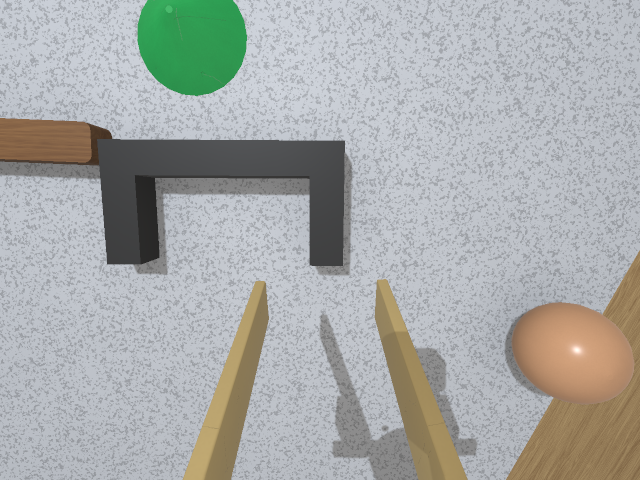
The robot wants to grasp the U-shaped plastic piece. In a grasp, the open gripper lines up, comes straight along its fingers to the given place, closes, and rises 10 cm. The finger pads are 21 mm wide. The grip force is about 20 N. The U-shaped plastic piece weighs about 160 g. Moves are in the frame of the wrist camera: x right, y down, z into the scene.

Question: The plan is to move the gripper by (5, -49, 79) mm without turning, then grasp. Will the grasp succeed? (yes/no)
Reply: yes

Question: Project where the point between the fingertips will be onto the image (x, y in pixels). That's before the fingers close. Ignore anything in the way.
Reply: (327, 209)

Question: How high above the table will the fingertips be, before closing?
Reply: 20 mm

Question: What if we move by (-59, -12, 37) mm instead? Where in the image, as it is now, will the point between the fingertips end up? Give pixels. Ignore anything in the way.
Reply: (217, 265)

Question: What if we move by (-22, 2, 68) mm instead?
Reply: (288, 283)

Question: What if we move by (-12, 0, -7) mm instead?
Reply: (293, 302)

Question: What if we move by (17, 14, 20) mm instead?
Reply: (354, 319)
